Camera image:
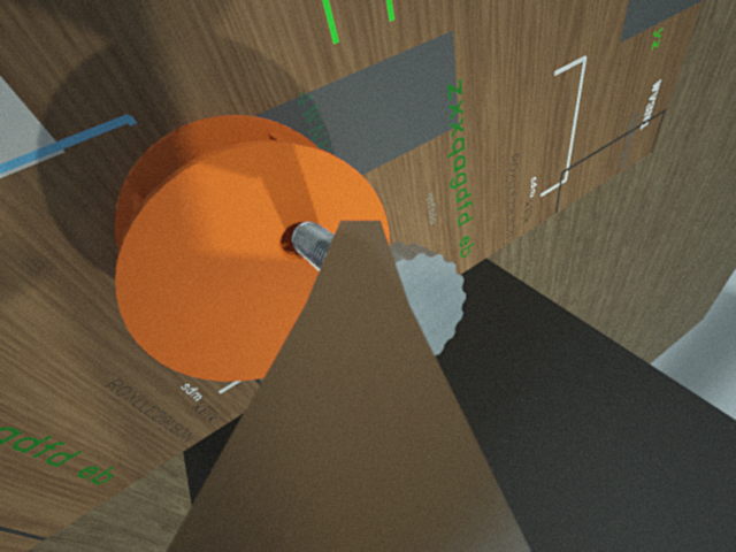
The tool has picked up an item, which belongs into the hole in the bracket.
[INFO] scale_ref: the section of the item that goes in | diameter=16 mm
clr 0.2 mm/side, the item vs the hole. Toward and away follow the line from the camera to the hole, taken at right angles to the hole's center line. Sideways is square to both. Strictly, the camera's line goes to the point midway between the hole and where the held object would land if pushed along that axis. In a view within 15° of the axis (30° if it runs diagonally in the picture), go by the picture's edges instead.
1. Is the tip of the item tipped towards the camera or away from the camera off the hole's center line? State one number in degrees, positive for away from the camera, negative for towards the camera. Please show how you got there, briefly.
If it were straight, the item would be seen about 35° from end-on
It's seen about 26° from end-on
Its back end leans 35 - 26 = 9° towards the camera, so its tip points away from the camera
Answer: 9

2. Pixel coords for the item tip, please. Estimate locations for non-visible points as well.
[307, 237]

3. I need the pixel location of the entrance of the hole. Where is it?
[298, 241]

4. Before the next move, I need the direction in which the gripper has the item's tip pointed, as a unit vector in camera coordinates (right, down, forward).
[-0.49, -0.36, 0.80]

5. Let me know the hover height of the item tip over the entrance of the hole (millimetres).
1.5 mm

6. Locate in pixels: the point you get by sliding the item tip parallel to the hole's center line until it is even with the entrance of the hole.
[306, 236]

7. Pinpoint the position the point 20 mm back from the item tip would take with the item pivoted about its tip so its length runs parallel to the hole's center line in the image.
[325, 258]
